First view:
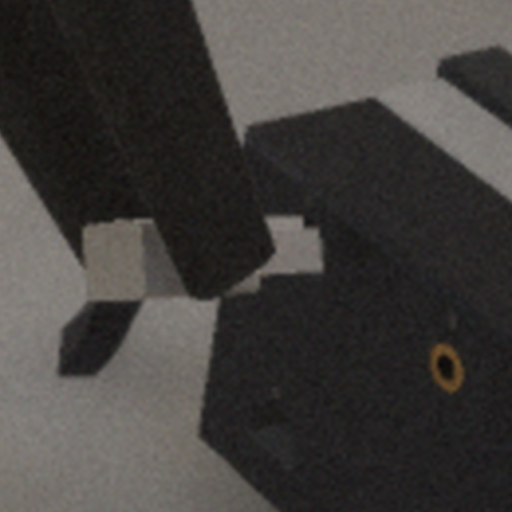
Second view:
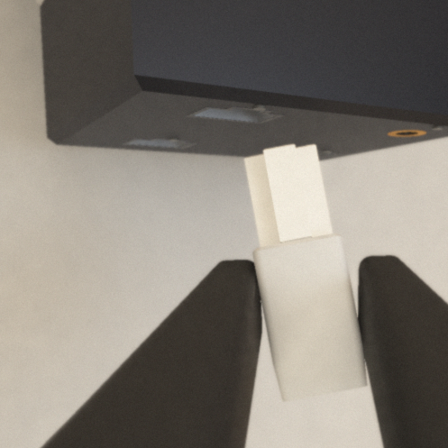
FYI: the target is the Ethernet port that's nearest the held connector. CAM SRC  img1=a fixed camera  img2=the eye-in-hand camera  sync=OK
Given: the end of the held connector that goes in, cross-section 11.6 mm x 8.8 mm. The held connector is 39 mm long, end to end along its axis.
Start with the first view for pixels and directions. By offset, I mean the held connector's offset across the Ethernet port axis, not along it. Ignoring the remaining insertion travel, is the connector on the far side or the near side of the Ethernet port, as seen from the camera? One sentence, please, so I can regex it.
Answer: It is on the near side.
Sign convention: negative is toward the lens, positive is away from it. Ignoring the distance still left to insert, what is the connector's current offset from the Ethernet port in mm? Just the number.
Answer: -7.4
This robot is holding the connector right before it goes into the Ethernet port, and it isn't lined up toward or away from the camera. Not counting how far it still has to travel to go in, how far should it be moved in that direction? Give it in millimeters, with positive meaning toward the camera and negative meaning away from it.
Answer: -7.4 mm
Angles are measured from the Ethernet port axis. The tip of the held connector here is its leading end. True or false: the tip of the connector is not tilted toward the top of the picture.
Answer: True
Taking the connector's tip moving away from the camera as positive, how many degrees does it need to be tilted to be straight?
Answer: -11°
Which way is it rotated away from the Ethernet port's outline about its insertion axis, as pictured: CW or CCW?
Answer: CCW
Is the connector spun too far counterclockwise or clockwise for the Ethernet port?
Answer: Counterclockwise
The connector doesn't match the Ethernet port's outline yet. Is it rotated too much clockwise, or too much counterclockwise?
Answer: It's rotated too much counterclockwise.
